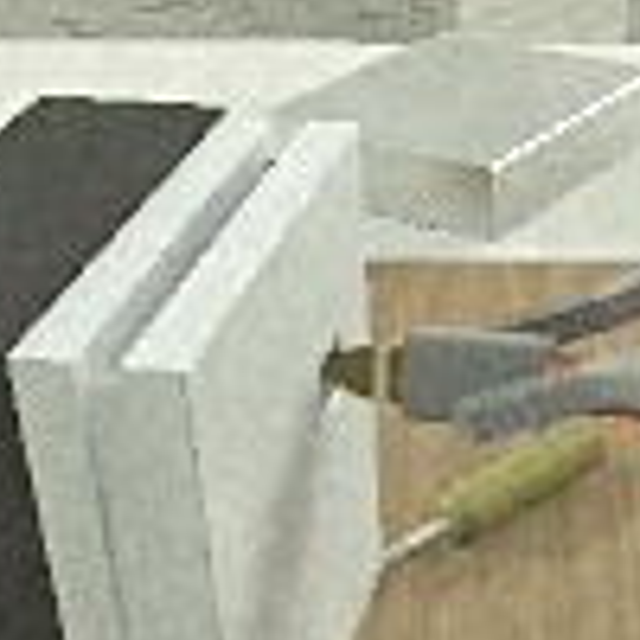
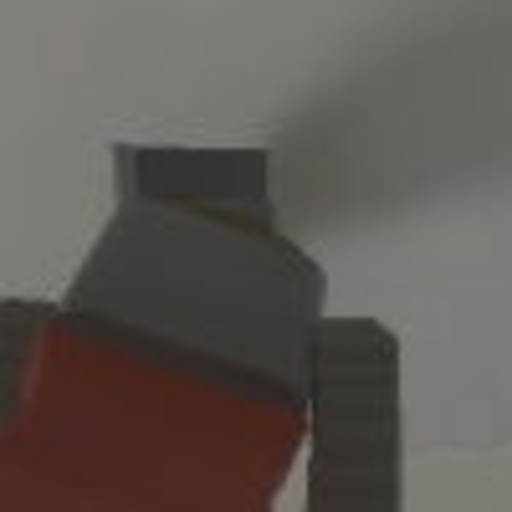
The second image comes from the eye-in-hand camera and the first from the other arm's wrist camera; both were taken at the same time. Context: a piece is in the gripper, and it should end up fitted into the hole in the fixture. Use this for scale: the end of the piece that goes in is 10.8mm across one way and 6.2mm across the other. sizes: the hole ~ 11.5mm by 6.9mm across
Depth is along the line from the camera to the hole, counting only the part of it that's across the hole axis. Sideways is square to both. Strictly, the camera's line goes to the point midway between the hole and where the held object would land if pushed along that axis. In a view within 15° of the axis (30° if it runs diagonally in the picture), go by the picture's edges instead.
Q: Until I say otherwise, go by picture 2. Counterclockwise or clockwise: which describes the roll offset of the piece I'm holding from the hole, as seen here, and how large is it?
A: Clockwise, 20.2°.
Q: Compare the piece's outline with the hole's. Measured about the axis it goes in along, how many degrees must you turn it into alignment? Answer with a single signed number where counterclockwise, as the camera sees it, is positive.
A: +20.2 degrees
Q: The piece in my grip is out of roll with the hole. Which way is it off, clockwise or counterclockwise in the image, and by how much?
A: Clockwise, by 20.2°.
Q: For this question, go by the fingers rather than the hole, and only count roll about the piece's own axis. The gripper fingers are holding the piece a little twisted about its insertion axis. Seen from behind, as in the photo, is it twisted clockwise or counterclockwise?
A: Clockwise
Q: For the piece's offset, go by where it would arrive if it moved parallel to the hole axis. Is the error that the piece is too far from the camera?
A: Yes
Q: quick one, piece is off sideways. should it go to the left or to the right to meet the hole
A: to the left
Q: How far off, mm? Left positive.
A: -4 mm
